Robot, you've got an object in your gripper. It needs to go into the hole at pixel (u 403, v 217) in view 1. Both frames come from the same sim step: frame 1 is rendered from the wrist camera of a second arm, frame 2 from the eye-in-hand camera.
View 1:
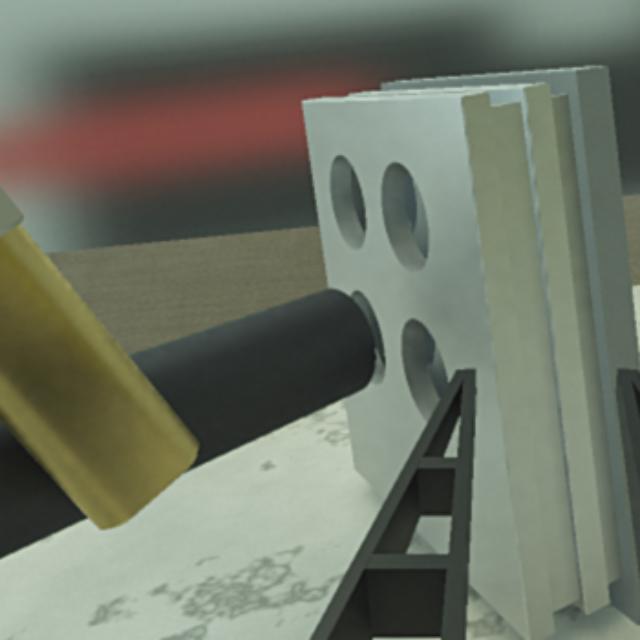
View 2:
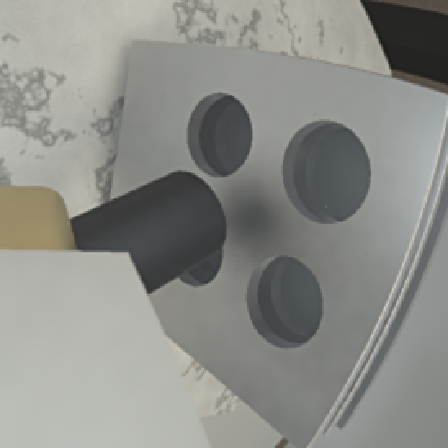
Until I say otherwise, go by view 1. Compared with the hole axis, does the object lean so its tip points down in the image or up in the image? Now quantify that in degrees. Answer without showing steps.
4 degrees up
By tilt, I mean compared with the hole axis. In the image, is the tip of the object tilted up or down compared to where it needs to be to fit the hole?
up
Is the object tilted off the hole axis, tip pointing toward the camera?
No
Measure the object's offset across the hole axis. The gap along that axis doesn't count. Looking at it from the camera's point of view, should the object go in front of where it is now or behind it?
front
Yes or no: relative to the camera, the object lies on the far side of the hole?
Yes
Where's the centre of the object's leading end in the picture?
(340, 340)
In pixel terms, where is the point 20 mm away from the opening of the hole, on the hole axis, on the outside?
(333, 233)
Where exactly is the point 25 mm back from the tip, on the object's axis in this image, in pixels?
(264, 370)
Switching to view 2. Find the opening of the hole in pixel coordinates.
(282, 302)
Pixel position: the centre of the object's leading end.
(192, 214)
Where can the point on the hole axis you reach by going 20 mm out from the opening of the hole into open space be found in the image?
(248, 314)
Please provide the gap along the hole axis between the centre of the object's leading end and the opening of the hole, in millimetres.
17
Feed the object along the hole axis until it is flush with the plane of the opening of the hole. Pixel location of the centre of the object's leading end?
(222, 212)
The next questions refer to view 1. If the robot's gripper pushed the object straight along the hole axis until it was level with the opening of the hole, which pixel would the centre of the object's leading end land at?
(394, 325)
